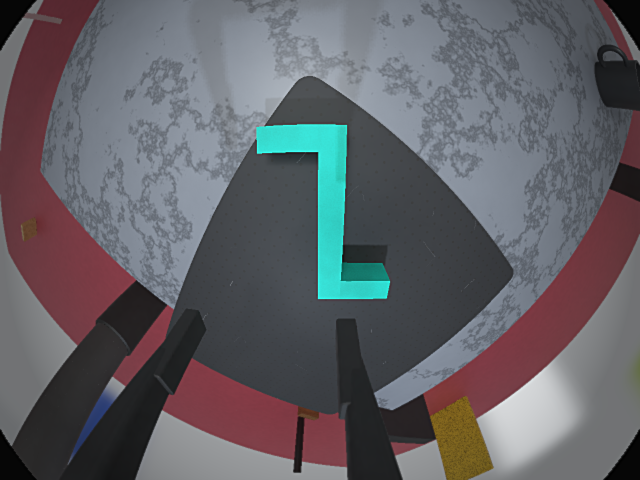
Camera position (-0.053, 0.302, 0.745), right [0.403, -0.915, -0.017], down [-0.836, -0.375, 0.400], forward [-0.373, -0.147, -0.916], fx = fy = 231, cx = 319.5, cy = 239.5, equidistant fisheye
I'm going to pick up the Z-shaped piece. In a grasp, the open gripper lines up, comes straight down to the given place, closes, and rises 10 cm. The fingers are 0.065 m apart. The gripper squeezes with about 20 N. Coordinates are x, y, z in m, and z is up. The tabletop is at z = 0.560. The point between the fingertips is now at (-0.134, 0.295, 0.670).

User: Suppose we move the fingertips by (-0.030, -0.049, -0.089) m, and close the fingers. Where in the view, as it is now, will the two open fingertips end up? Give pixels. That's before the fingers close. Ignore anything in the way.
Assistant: (292, 294) and (365, 294)

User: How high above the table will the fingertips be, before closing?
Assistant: 0.021 m

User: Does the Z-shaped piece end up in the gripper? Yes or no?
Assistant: No

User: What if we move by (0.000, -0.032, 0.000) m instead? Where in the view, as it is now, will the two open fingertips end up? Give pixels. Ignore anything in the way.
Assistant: (263, 344) and (393, 344)

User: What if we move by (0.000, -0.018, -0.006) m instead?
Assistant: (239, 326) and (367, 330)
